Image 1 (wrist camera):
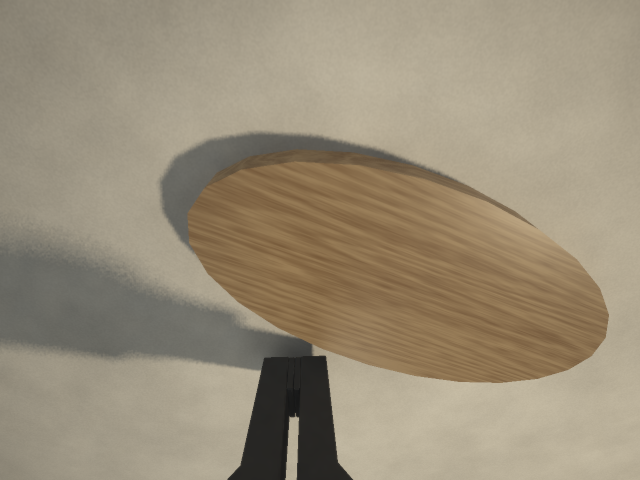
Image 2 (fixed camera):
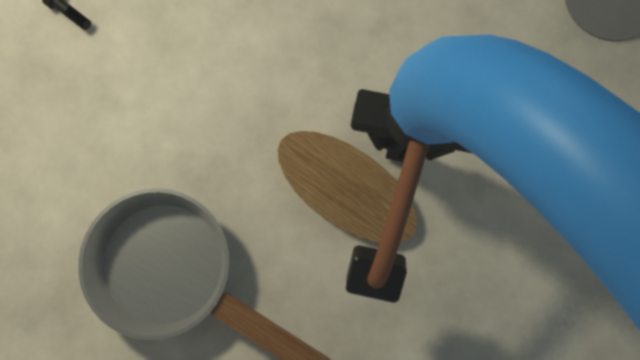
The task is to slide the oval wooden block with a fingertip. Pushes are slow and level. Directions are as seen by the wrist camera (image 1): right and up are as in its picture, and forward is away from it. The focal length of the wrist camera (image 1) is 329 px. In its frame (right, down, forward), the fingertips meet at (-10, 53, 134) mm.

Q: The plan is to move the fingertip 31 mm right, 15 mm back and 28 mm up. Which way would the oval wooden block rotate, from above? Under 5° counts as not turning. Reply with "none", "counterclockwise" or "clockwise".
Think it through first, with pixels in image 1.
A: The push goes from (296, 371) to (378, 309).
In image 1, it goes mostly right.
The center of mass is at (414, 283).
The push's line passes through the center of mass.
Pushing right, through the center of mass, slides it with almost no turn.
Answer: none

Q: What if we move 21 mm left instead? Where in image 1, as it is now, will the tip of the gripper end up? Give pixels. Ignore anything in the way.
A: (243, 371)

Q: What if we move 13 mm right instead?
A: (327, 371)
